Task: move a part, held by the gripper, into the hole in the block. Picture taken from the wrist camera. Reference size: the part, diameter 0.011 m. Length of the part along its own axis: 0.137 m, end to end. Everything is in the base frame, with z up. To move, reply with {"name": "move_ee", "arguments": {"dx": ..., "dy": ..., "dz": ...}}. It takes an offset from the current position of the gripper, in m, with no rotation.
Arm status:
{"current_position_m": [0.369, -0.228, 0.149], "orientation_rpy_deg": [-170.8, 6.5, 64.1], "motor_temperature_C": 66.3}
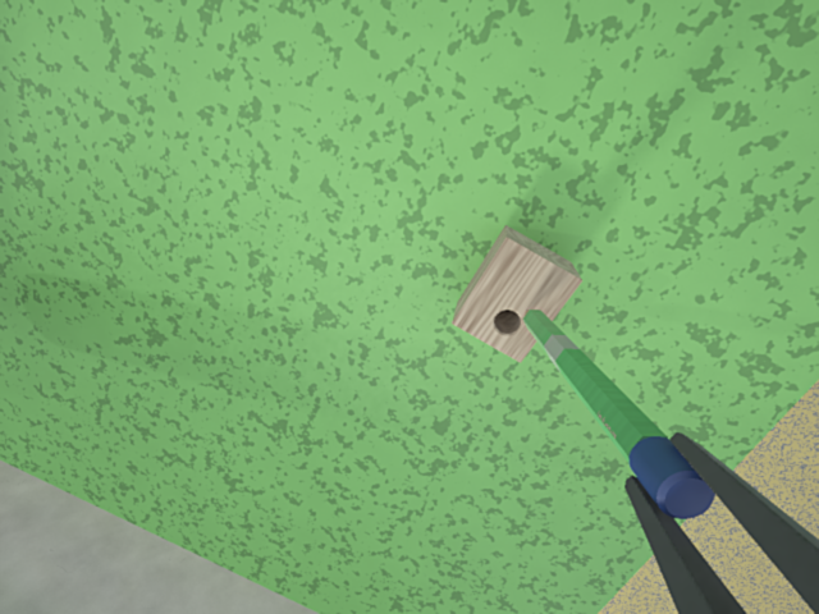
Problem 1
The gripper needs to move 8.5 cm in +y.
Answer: {"name": "move_ee", "arguments": {"dx": 0.000, "dy": 0.085, "dz": 0.000}}
